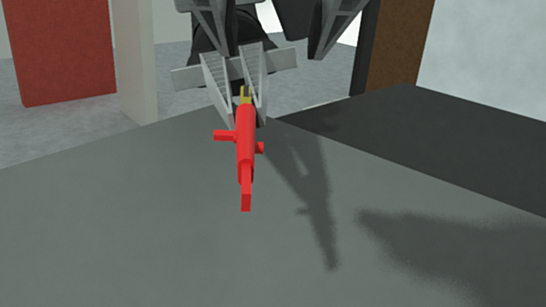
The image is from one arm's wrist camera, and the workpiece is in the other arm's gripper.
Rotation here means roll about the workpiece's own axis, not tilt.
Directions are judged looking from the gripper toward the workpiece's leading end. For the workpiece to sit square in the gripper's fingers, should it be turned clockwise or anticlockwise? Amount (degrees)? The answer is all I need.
Clockwise, 13°

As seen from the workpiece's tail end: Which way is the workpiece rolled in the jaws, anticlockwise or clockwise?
Anticlockwise

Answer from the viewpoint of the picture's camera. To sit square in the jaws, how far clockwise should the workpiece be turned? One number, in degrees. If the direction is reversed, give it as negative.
-13
